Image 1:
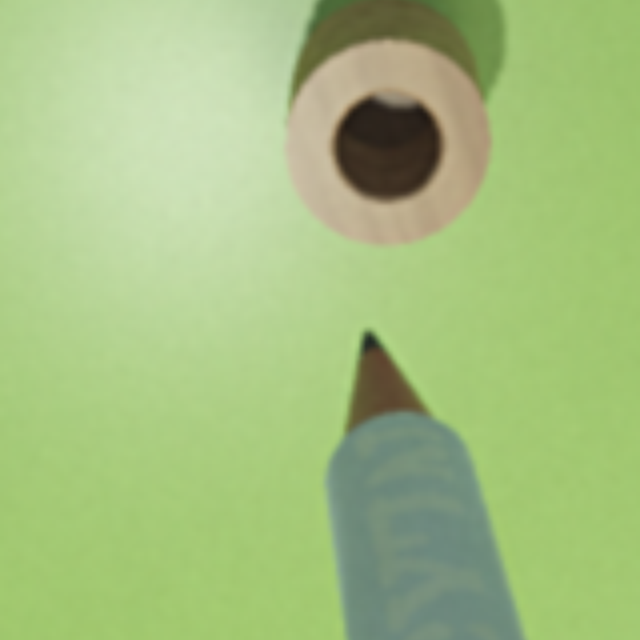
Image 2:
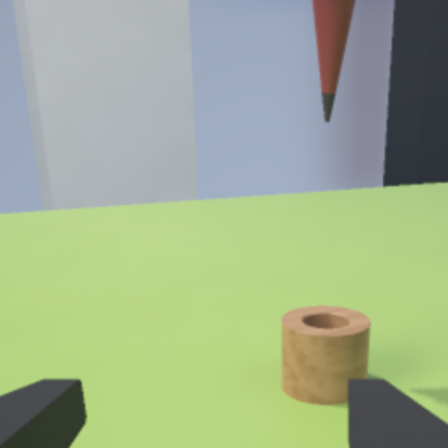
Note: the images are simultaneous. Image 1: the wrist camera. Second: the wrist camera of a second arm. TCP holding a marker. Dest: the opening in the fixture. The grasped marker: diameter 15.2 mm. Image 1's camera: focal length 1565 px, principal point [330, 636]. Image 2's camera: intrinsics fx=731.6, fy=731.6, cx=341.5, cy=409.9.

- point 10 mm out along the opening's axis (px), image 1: [389, 170]
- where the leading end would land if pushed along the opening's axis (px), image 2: [321, 316]
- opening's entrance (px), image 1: [387, 147]
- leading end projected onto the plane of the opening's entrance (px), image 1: [365, 152]
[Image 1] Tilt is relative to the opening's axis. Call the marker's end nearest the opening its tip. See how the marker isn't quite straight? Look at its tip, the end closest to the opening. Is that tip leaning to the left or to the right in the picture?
Left
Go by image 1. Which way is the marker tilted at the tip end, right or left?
Left
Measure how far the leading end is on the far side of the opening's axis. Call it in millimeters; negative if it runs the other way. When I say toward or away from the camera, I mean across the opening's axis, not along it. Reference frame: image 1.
0.6
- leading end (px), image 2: [327, 122]
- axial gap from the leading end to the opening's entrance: 64.8 mm
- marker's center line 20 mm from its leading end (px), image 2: [330, 51]
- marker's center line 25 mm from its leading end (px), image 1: [390, 435]
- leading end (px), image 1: [368, 335]
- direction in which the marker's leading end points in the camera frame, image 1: [-0.07, -0.58, 0.81]
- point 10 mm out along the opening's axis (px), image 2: [326, 292]
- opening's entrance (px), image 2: [326, 320]
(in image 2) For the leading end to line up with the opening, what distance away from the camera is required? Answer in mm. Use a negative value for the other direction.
-3.2
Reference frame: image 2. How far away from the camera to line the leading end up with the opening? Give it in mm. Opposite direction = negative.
-3.2
